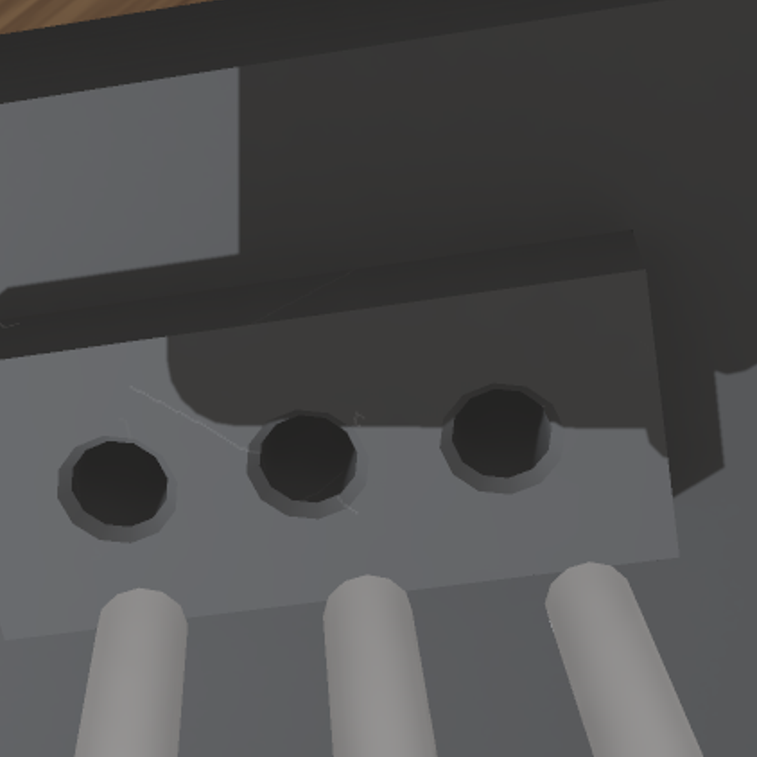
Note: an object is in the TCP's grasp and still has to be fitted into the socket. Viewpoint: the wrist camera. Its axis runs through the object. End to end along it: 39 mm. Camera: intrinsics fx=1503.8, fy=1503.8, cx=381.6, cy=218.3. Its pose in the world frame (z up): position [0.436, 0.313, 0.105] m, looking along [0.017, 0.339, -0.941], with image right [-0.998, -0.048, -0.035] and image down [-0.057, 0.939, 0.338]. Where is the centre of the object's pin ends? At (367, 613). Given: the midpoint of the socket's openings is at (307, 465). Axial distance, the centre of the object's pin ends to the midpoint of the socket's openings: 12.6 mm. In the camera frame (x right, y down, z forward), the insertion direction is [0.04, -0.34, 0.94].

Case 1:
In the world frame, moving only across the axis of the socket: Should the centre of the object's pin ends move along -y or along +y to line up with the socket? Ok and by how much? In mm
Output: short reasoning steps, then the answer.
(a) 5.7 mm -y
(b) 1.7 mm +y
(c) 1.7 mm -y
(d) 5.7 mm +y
Move right ≈ -4.4 mm, along [-1.00, 0.07, 0.00]
Move to the far side ≈ -1.4 mm, along [0.07, 1.00, 0.00]
y: -4.4 × 0.07 + -1.4 × 1.0 = -1.7 mm
=> c

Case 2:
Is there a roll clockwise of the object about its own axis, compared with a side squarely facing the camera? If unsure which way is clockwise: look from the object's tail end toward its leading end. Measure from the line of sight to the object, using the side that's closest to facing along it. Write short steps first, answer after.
Across its leading end, its midline runs from (101, 629) to (627, 598)
Square to the camera, that would run from (104, 649) to (627, 578)
So it's rolled about 5° clockwise
=> yes

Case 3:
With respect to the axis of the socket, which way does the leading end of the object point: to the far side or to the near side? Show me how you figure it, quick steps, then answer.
If it were straight, the object would be seen about 35° from end-on
It's seen about 33° from end-on
Its tail end leans 35 - 33 = 2° to the near side, so its leading end points to the far side
=> far side

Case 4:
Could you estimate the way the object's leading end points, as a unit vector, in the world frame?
[0.11, 0.03, -0.99]

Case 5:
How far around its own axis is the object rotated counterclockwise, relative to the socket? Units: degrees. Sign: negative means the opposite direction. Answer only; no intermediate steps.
-9

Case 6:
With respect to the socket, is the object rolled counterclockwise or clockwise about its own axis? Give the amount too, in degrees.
9 degrees clockwise

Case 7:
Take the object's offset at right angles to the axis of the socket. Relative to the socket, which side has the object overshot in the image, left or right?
Right

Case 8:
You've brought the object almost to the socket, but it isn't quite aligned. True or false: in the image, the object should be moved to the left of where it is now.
True

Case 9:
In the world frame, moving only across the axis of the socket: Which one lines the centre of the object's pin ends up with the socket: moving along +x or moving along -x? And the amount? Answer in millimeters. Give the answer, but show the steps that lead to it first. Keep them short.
Move right ≈ -4.4 mm, along [-1.00, 0.07, 0.00]
Move to the far side ≈ -1.4 mm, along [0.07, 1.00, 0.00]
x: -4.4 × -1.0 + -1.4 × 0.07 = 4.3 mm
=> 4.3 mm +x

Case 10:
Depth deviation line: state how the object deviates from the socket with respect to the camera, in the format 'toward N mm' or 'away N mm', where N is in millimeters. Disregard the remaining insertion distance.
away 1.4 mm

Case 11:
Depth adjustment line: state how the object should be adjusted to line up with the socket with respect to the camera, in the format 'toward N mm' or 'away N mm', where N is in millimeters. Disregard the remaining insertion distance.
toward 1.4 mm

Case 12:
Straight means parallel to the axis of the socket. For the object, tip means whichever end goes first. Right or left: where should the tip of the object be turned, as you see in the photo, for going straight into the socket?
right

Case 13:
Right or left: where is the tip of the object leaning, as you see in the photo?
left

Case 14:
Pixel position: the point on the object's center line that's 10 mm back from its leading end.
(382, 732)

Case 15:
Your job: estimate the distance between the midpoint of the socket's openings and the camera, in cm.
9.3 cm

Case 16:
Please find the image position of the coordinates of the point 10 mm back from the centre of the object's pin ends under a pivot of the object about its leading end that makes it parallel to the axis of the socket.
(358, 737)

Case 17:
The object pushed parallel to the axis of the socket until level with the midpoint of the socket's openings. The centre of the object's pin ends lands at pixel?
(376, 494)
